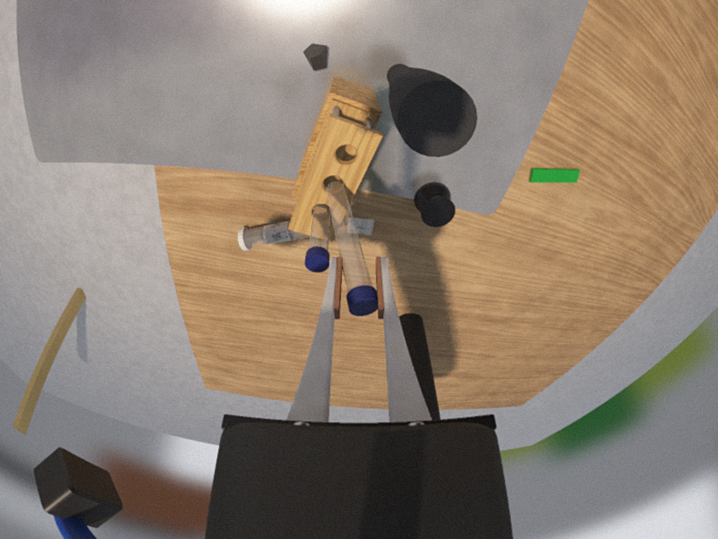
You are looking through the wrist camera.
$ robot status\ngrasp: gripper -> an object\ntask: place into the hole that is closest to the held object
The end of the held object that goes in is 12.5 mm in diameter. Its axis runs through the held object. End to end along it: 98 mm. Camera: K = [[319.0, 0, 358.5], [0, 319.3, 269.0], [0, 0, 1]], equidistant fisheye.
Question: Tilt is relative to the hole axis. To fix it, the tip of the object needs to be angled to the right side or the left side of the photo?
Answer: It needs to be angled to the right side.

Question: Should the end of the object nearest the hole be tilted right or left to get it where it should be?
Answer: right

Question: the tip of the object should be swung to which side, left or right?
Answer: right

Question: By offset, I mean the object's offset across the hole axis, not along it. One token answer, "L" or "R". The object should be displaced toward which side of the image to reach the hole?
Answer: L

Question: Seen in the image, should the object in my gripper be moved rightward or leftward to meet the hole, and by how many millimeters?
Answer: Leftward, 1.3 mm

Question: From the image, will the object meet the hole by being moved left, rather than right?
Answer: Yes

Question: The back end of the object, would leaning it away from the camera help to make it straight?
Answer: No
